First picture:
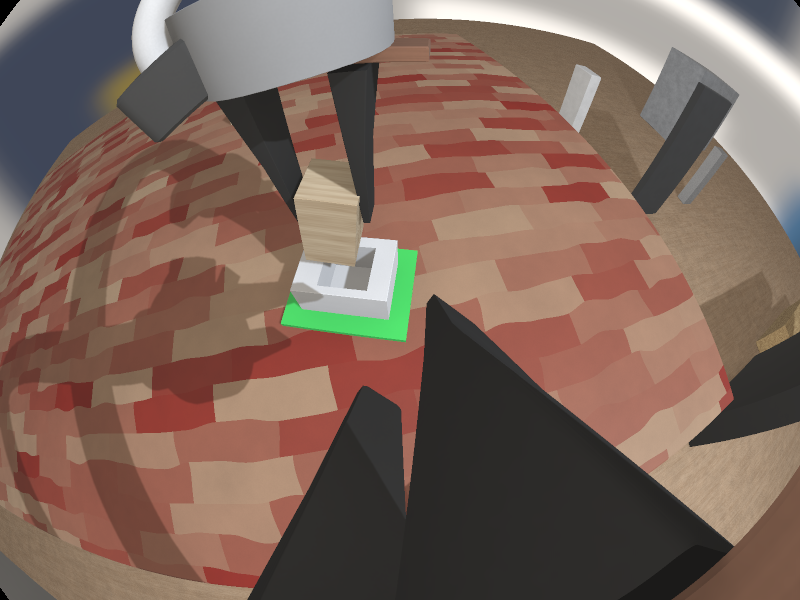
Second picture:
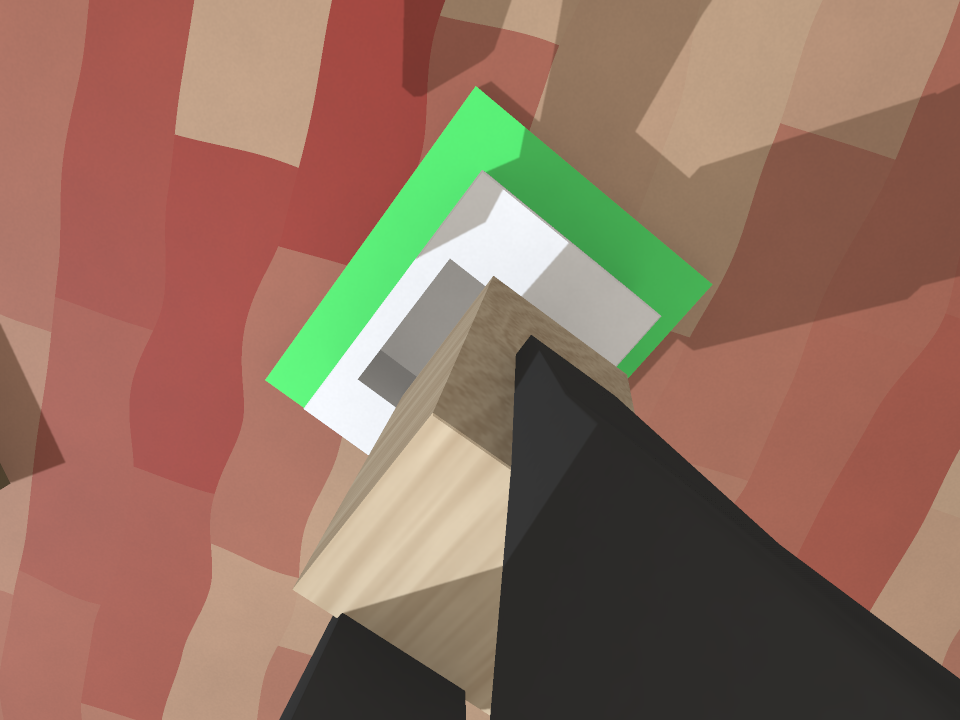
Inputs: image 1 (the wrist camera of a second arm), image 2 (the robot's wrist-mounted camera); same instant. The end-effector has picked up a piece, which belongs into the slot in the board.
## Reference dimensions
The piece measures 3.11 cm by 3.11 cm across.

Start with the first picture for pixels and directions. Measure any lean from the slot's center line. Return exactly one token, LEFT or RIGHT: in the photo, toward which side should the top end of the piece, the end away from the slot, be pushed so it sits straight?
LEFT
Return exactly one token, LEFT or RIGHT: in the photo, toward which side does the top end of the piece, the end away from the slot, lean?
RIGHT
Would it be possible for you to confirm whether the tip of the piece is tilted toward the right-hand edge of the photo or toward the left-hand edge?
It is tilted toward the left-hand edge.
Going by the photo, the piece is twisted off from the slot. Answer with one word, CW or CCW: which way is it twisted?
CCW
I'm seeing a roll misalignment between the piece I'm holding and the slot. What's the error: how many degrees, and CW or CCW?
2° CCW
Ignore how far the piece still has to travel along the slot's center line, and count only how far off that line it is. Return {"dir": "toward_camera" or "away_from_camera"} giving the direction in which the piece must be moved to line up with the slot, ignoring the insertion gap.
{"dir": "toward_camera"}
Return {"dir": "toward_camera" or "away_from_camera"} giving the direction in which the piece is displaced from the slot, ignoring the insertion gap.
{"dir": "away_from_camera"}
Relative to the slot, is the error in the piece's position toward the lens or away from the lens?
Away from the lens
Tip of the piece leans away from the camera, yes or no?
Yes
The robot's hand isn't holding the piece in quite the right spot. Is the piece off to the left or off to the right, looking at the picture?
It's off to the left.
